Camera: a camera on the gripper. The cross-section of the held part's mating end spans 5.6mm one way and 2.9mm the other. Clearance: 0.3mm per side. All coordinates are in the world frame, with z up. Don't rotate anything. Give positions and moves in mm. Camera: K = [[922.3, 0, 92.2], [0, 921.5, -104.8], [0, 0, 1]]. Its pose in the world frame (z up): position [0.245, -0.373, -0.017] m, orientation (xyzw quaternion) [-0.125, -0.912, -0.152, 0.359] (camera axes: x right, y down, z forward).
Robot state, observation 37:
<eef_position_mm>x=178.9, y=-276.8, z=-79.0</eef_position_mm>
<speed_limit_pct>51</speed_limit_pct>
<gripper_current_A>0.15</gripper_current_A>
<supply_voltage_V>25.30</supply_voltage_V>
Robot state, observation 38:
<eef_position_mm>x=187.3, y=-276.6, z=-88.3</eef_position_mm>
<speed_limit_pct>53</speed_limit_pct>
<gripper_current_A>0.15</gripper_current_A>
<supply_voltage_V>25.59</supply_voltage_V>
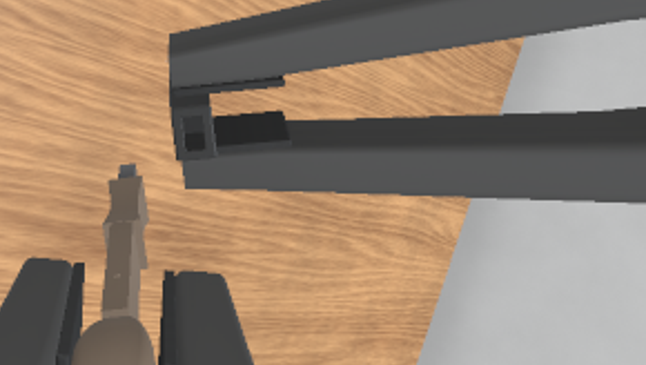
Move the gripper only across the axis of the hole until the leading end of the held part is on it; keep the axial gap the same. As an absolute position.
x=177.9, y=-282.7, z=-80.7
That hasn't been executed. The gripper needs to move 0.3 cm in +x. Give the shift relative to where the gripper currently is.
x=3.0, y=0.0, z=0.0
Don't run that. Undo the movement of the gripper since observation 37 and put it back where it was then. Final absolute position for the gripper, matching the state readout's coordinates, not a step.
x=178.9, y=-276.8, z=-79.0
